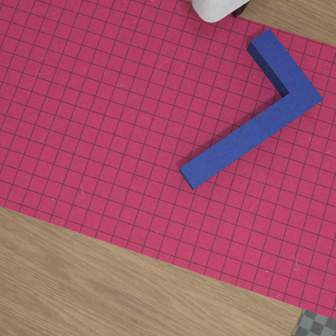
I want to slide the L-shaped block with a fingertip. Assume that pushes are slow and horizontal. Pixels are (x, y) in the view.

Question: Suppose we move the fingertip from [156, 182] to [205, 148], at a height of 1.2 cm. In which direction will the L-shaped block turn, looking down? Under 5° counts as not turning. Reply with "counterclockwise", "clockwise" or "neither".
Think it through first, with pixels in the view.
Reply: In the view, it goes mostly right.
The center of mass is at [258, 114].
The push's line passes through the center of mass.
Pushing right, through the center of mass, slides it with almost no turn.
Answer: neither
